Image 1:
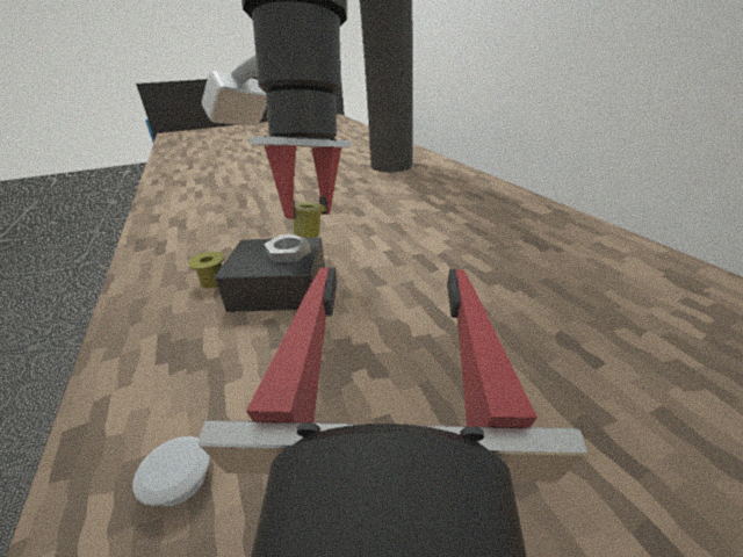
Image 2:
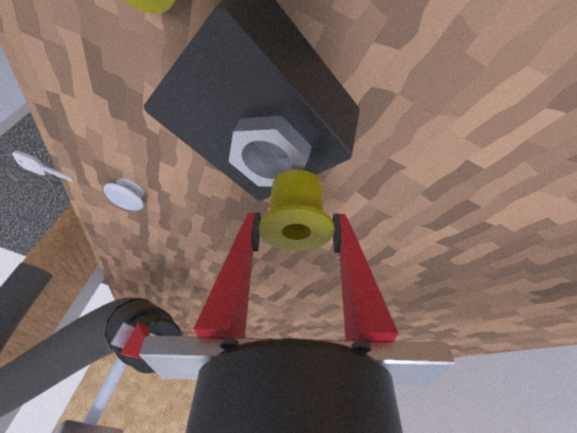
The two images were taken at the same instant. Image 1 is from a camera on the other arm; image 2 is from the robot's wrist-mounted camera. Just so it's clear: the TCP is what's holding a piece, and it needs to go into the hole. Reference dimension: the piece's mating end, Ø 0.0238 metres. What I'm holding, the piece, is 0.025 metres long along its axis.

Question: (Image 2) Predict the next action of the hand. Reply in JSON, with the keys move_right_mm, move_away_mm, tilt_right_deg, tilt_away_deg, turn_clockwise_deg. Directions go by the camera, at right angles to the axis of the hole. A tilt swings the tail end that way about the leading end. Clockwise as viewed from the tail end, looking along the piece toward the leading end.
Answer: {"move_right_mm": -17.8, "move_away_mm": -3.8, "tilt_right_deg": -12, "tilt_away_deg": 4, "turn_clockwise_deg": 0}
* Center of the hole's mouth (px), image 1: (287, 243)
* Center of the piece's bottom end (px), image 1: (306, 233)
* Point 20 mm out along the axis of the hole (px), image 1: (283, 222)
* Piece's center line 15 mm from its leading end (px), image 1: (306, 217)
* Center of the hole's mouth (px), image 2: (266, 161)
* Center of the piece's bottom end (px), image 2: (296, 187)
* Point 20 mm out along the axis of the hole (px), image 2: (253, 192)
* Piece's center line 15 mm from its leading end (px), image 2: (296, 213)
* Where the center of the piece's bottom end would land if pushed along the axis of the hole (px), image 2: (299, 178)
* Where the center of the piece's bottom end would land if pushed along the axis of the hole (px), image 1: (307, 239)
